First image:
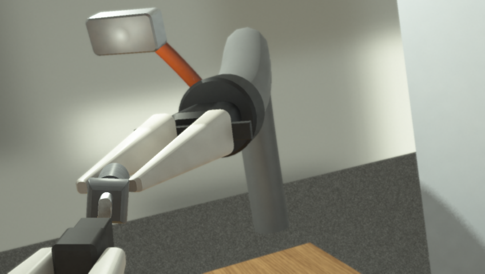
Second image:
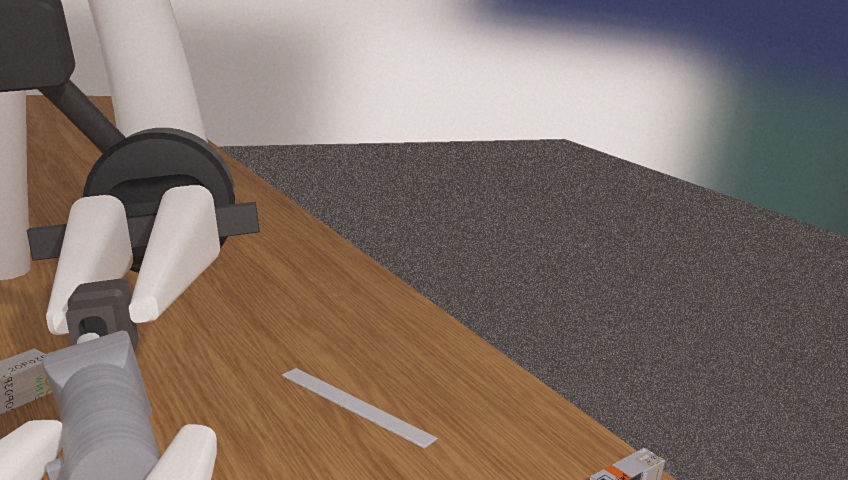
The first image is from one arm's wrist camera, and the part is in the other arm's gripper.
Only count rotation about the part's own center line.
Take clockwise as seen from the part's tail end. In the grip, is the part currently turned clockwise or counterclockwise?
Counterclockwise
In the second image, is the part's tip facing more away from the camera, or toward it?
Away
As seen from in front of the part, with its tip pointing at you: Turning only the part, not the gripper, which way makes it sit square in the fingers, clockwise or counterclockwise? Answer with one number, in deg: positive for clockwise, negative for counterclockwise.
-11
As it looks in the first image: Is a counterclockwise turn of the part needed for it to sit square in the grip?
Yes
